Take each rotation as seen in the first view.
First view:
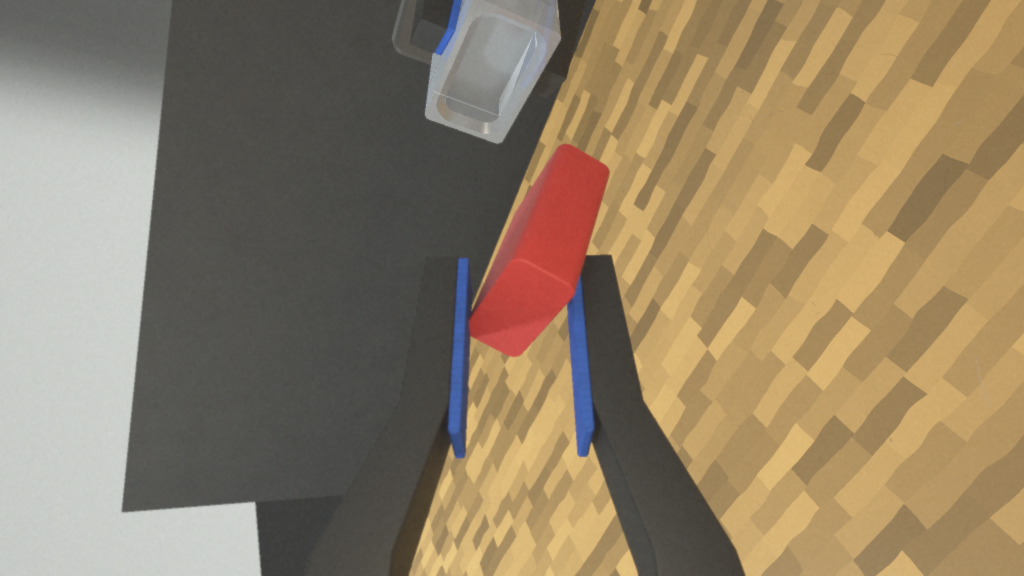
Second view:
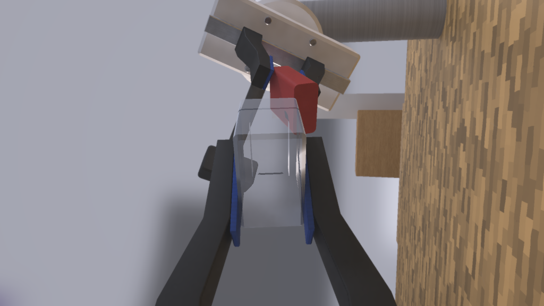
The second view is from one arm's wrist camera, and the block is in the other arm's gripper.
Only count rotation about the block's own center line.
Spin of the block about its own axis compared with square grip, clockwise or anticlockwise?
clockwise
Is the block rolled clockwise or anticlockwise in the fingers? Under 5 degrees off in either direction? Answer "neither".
clockwise
